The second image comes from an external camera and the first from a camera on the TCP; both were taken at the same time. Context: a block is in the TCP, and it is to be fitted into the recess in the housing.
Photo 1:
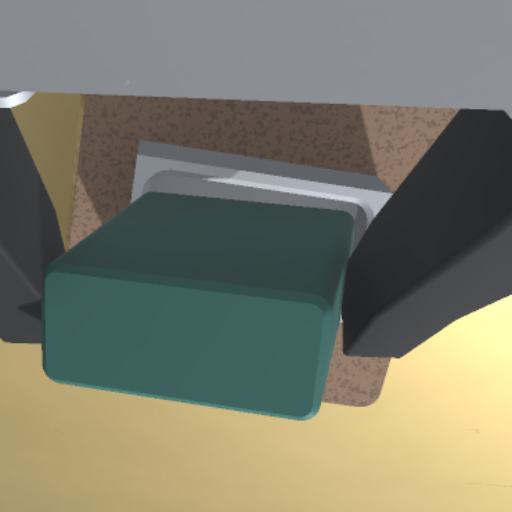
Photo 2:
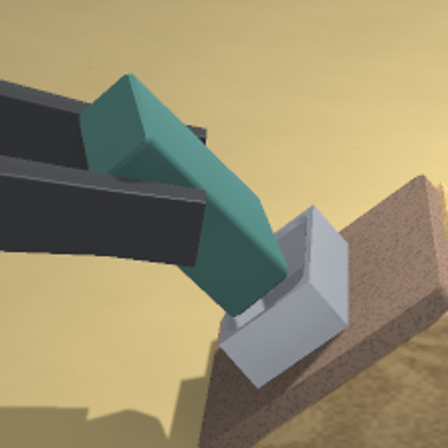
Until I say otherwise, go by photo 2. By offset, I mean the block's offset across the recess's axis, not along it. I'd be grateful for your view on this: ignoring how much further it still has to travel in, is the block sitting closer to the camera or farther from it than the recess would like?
closer
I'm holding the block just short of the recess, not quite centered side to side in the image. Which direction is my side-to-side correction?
Rightward.
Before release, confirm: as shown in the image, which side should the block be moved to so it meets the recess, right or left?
Right
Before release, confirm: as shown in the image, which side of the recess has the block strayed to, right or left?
Left
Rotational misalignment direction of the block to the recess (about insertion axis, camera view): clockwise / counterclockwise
counterclockwise
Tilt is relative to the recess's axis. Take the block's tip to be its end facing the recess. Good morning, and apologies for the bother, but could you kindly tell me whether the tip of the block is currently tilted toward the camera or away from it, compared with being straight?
Away
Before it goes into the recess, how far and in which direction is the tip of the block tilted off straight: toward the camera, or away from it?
14° away from the camera
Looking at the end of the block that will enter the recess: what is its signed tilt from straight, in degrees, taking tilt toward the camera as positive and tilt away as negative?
-14°
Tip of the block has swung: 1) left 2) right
2
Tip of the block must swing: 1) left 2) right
1
